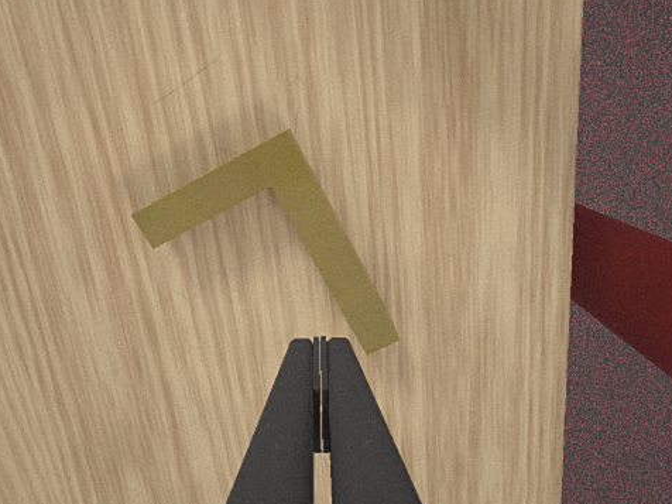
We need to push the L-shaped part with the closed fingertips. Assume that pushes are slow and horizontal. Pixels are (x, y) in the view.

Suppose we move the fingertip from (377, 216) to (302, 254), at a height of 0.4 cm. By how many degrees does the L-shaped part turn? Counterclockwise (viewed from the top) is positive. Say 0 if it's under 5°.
-24

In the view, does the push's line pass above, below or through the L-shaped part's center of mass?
Below it

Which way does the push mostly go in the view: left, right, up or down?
left
